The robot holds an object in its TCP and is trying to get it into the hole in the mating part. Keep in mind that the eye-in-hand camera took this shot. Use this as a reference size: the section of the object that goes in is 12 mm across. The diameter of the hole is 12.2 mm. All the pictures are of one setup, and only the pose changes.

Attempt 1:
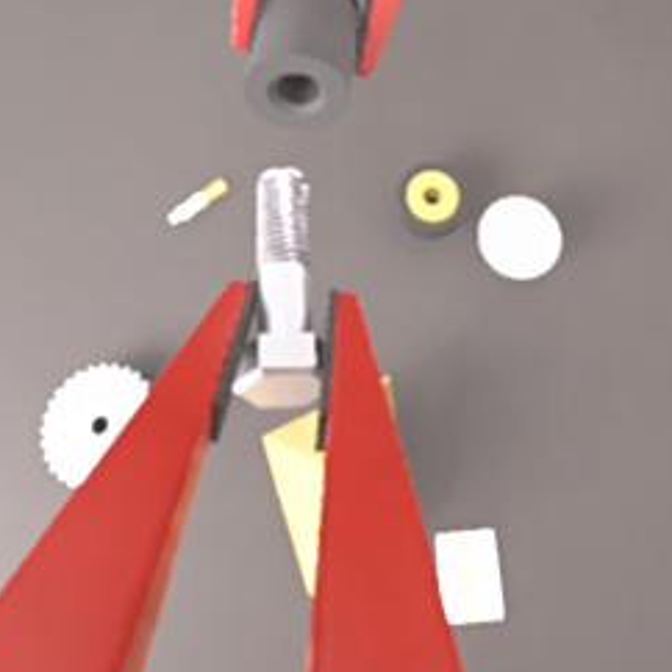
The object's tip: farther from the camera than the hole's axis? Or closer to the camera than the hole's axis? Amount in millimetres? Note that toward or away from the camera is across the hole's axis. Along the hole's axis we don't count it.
4.8 mm farther
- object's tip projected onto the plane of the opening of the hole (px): [295, 106]

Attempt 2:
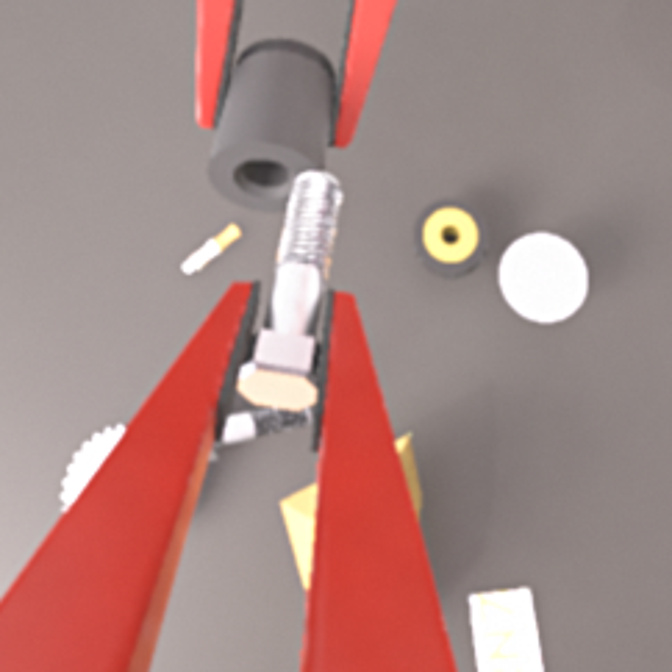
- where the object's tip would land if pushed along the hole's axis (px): [318, 184]

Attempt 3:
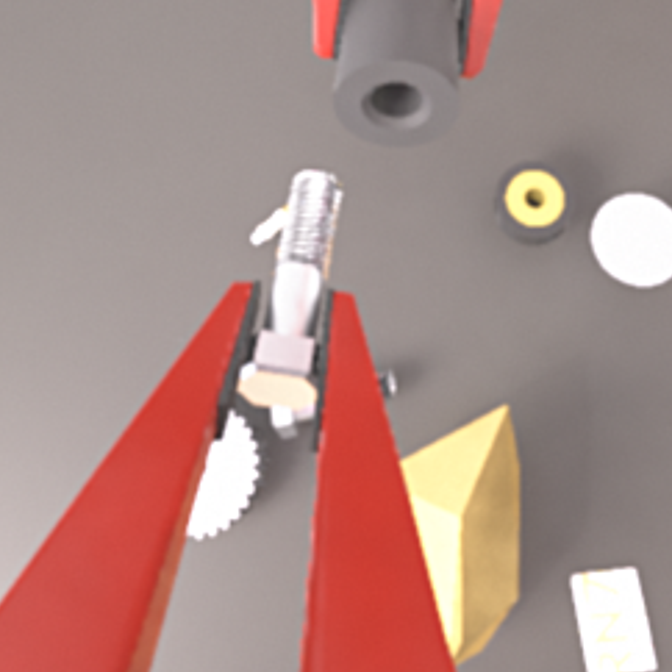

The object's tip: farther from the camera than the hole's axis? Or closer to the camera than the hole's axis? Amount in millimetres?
27.4 mm farther
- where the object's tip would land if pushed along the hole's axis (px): [319, 172]

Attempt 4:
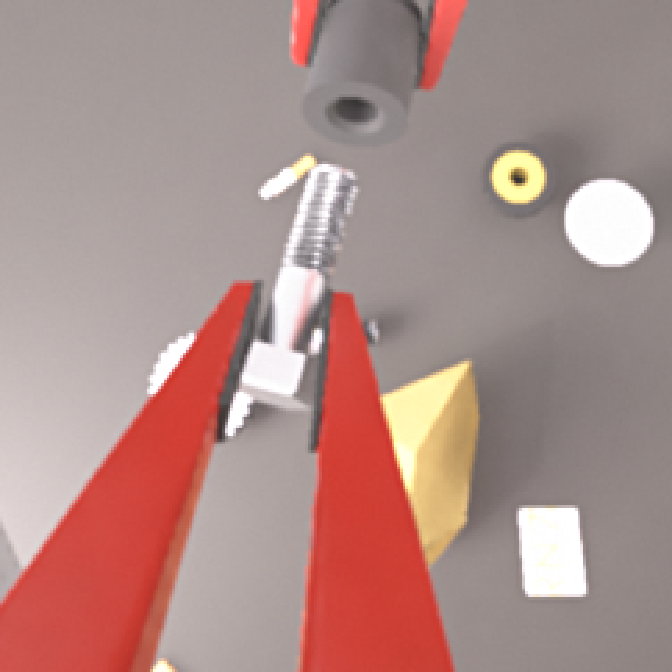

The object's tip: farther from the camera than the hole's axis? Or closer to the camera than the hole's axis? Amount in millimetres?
4.0 mm closer
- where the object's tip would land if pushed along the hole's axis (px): [350, 105]
